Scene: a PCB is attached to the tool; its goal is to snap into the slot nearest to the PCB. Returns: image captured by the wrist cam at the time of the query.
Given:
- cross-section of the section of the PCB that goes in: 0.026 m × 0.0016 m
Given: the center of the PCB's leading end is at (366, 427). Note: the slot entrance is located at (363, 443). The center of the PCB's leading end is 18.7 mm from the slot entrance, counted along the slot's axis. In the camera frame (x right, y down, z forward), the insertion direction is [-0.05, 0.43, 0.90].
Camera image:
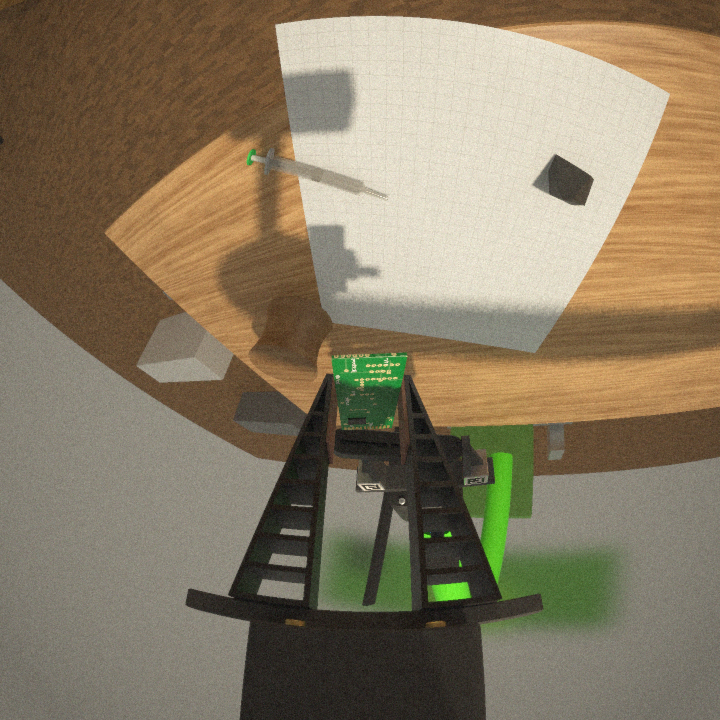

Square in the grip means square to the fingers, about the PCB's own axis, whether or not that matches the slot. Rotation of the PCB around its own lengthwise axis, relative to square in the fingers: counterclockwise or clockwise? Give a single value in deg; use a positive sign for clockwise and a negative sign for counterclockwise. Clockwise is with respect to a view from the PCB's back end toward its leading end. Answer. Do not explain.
-4
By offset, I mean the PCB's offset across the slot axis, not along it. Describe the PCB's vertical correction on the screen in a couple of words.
Move it down
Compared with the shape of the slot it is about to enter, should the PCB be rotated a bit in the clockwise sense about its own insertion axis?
Yes
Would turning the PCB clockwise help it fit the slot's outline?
Yes.
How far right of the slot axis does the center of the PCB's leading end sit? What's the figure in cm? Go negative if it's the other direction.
0.05
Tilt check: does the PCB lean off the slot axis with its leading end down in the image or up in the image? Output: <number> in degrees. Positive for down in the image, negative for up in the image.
7
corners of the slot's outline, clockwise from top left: (340, 439), (387, 443), (387, 447), (339, 443)
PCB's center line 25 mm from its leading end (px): (367, 408)
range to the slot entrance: 19.3 cm
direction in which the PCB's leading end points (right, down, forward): [0.00, 0.54, 0.84]
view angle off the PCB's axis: 21 degrees
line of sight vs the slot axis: 12 degrees
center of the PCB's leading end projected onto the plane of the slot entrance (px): (364, 435)
